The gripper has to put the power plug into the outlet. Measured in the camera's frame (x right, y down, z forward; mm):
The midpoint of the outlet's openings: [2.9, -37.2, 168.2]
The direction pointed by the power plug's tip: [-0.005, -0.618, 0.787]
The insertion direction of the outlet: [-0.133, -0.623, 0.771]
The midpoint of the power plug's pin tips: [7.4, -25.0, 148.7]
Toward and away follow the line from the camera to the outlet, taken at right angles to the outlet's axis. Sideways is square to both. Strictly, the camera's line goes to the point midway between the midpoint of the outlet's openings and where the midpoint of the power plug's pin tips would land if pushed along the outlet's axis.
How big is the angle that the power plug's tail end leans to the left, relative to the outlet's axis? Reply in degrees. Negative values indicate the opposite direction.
7
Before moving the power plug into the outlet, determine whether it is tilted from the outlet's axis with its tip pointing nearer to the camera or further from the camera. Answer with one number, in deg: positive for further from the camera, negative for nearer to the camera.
3
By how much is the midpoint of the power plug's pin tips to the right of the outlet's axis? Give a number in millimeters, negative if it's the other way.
2.2
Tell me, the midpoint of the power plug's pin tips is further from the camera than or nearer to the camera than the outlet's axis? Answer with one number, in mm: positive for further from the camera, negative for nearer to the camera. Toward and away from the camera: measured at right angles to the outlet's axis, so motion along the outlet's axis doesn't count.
-2.2
